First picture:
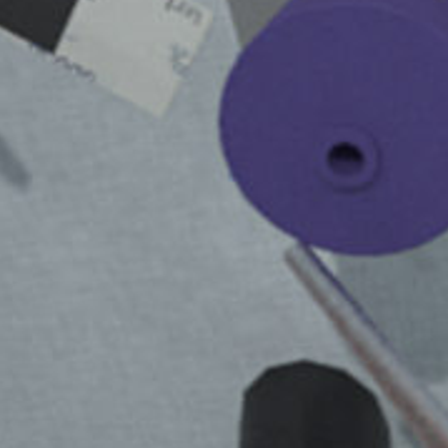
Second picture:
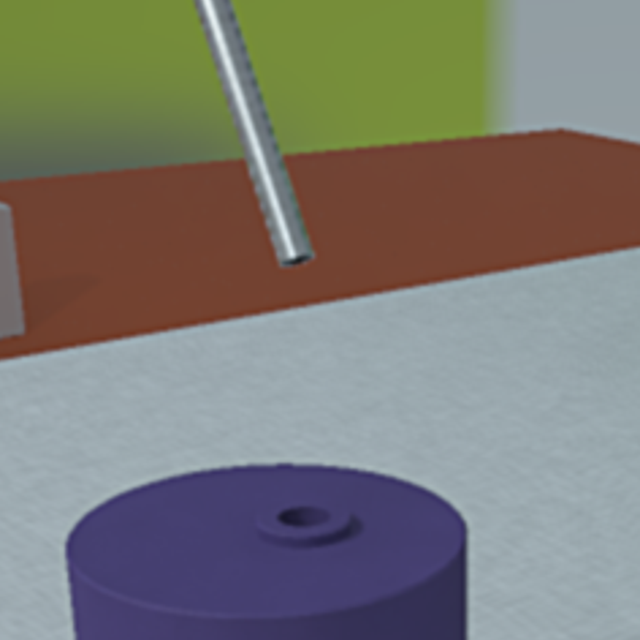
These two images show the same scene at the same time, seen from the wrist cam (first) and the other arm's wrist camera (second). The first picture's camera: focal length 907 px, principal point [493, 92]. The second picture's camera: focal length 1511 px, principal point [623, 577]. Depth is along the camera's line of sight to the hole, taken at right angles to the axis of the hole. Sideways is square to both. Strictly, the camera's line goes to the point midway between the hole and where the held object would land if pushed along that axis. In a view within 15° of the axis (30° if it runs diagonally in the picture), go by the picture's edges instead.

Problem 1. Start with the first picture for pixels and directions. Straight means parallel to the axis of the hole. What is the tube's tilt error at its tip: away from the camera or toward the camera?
The tip is off by 17° away from the camera.
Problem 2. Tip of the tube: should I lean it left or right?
Right.
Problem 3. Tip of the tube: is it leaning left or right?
Left.
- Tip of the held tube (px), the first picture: [297, 255]
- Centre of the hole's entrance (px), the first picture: [345, 159]
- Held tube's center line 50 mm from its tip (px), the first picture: [406, 391]
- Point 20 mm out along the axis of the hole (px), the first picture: [329, 198]
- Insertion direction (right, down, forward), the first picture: [0.03, -0.35, 0.94]
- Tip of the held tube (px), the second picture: [297, 260]
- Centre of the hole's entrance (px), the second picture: [304, 516]
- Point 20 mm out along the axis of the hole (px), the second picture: [299, 402]
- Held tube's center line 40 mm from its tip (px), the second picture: [217, 16]
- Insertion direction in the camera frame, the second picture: [-0.05, 0.91, 0.41]
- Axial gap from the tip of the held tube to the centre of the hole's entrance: 43.6 mm
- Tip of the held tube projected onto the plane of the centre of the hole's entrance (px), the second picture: [307, 519]
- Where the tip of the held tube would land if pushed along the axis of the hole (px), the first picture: [339, 159]
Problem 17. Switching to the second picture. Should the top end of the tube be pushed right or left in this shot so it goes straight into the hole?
Right.
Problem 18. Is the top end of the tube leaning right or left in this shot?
Left.
